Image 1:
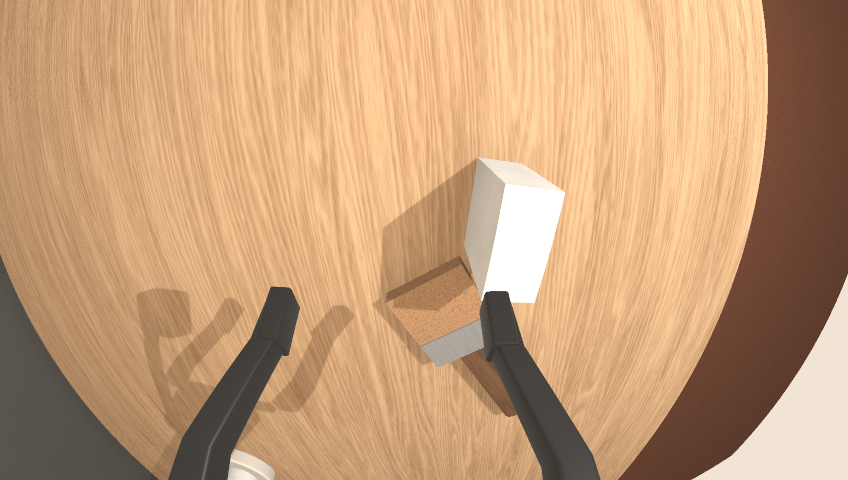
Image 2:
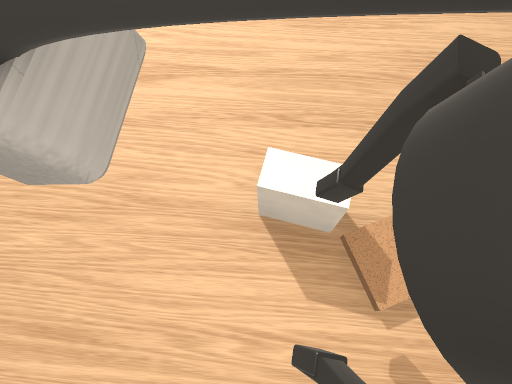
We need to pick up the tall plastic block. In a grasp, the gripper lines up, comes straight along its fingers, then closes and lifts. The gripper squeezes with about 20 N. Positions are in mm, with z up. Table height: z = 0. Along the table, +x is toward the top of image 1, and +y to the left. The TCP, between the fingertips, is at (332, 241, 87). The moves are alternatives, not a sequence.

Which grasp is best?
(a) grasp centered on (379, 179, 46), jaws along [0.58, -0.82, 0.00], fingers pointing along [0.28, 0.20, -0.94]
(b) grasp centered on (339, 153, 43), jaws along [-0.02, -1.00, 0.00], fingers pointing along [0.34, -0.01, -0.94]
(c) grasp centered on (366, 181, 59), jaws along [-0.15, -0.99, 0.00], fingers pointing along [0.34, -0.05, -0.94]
(c)

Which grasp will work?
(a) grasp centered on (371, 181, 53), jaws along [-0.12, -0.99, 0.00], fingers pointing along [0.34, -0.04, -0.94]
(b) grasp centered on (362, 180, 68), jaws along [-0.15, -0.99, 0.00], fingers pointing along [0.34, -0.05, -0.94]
(a)

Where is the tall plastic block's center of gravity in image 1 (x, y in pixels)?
(505, 223)

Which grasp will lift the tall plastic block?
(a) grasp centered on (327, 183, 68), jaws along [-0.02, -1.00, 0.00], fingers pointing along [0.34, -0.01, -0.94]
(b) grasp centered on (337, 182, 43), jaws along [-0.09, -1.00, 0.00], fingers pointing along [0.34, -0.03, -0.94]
(b)

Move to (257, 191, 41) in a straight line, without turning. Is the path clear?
Yes.
